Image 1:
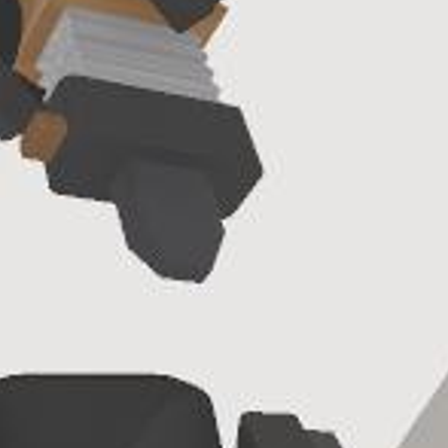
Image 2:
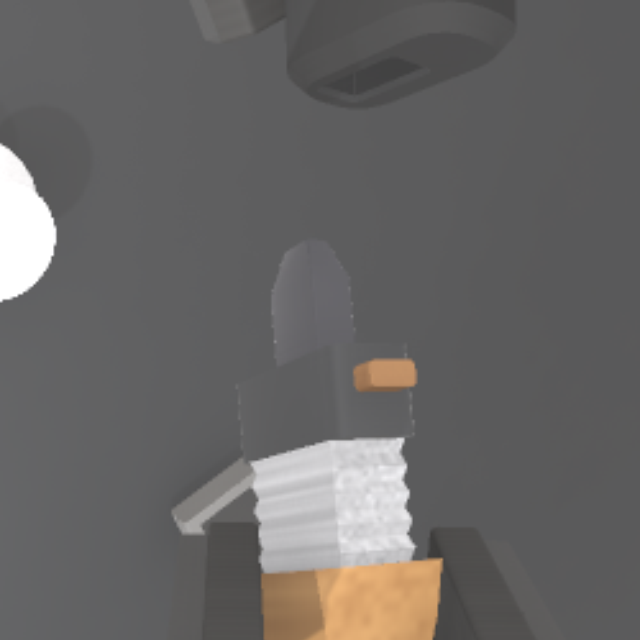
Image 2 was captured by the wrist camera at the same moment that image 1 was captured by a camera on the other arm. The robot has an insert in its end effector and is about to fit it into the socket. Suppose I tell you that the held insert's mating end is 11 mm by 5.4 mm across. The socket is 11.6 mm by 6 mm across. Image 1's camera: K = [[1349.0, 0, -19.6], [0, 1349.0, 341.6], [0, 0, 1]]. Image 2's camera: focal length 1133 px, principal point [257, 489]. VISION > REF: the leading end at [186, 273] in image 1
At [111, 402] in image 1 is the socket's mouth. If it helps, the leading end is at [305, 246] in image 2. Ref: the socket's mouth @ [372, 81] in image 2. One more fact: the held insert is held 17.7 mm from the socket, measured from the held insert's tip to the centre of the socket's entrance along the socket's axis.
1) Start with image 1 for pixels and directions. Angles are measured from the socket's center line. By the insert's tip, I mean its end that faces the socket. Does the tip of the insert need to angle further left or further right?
Further left

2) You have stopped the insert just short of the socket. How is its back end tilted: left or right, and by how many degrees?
Left, 4.1°

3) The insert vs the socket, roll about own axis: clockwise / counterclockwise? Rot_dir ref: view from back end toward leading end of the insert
counterclockwise

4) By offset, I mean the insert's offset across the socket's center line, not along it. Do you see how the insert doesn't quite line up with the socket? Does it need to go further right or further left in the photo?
It needs to go further left.

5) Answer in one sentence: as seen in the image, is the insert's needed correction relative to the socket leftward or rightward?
Its needed correction is leftward.

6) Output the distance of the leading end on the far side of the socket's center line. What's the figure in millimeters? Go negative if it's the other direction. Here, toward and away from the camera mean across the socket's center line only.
2.7

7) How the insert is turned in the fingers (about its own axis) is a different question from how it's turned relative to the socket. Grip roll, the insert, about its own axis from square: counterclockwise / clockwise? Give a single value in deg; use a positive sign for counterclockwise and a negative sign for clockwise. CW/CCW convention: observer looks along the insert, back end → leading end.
-24.6
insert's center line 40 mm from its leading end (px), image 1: [116, 46]
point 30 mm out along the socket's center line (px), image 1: [78, 199]
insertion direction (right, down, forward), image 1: [0.08, 0.81, -0.58]
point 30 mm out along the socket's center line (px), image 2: [381, 332]
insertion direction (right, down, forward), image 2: [-0.03, -1.00, 0.03]
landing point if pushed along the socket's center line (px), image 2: [300, 107]
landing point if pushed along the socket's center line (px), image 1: [213, 397]

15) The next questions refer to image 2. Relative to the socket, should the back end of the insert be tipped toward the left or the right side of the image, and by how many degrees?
Toward the left side, 3.4 degrees

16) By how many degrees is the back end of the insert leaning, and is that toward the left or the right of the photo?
3.4°, toward the right.
